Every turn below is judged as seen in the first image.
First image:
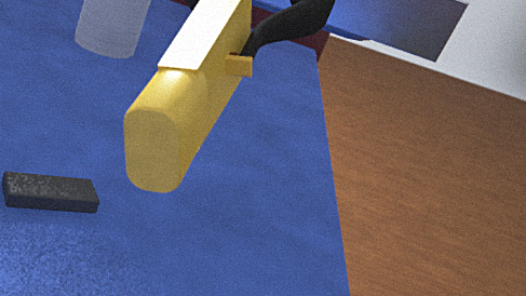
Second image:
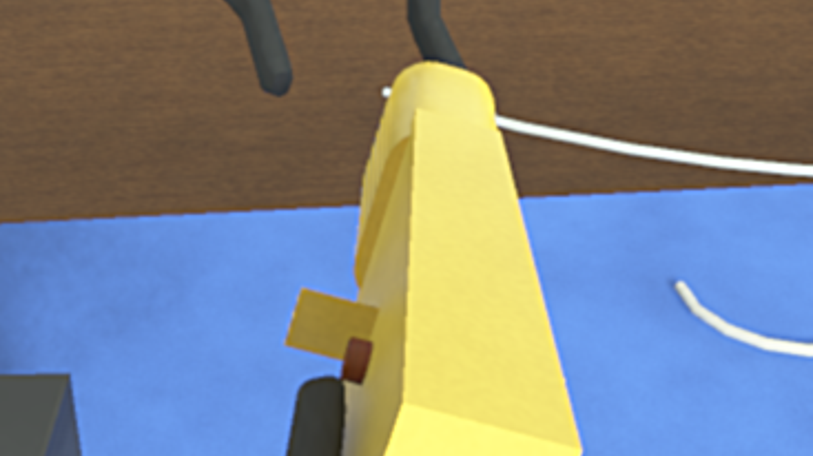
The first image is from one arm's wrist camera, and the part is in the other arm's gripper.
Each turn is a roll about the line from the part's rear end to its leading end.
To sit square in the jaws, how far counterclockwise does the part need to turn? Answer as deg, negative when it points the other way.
-17
